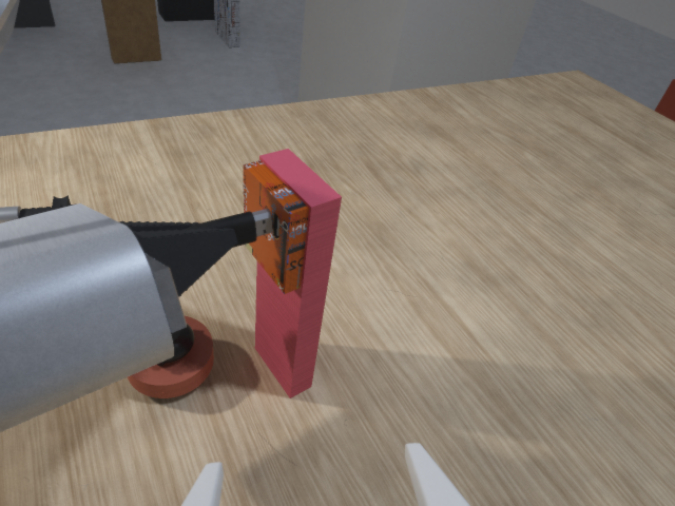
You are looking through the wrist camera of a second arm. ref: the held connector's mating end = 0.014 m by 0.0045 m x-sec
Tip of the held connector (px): (271, 221)
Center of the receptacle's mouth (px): (276, 227)
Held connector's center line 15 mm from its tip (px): (241, 229)
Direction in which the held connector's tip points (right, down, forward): [0.90, -0.26, 0.34]
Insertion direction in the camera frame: [0.80, -0.32, 0.51]
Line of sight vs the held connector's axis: 76.8°
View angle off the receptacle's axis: 65.3°
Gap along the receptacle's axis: 1.1 mm
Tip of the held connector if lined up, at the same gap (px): (274, 227)
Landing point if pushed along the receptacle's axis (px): (272, 221)
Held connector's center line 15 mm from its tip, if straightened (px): (244, 230)
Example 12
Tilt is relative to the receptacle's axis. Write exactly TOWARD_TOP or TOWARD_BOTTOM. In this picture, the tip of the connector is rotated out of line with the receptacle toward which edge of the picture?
TOWARD_BOTTOM
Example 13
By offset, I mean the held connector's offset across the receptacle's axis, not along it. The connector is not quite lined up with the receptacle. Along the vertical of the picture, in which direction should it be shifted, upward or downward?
Downward
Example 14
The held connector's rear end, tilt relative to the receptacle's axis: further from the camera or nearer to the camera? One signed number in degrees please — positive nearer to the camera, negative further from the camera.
-11.0
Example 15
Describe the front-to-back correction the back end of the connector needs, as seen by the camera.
Leaning toward the camera
